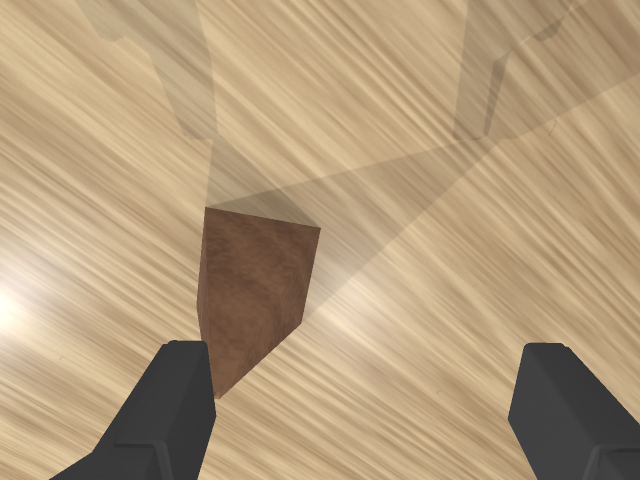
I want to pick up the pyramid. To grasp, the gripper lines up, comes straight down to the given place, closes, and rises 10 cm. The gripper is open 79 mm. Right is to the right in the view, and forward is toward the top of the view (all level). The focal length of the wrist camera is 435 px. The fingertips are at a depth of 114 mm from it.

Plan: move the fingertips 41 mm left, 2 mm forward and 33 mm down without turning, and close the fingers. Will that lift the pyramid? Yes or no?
Yes

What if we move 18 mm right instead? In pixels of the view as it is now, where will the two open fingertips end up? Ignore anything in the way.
(281, 381) and (584, 383)

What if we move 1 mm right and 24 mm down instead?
(233, 327) and (485, 328)

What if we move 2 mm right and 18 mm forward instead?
(213, 323) and (536, 325)

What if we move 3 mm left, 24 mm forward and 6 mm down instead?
(197, 291) and (511, 293)
